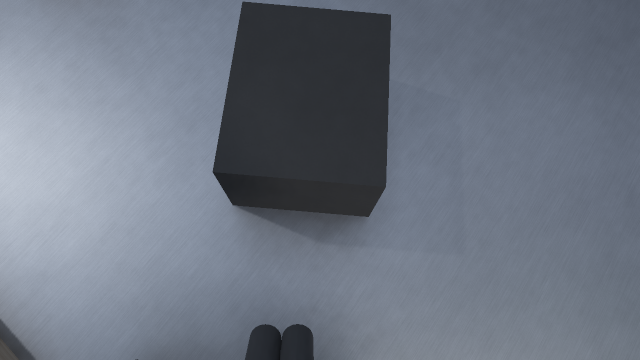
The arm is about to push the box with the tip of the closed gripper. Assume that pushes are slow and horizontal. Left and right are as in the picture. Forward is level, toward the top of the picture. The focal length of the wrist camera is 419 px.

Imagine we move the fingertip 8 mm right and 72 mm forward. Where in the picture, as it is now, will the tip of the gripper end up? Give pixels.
(306, 158)

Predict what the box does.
It slides along with almost no turn.

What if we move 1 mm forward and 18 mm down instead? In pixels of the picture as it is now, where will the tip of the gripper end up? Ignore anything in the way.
(284, 335)

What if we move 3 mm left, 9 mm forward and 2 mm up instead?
(274, 313)
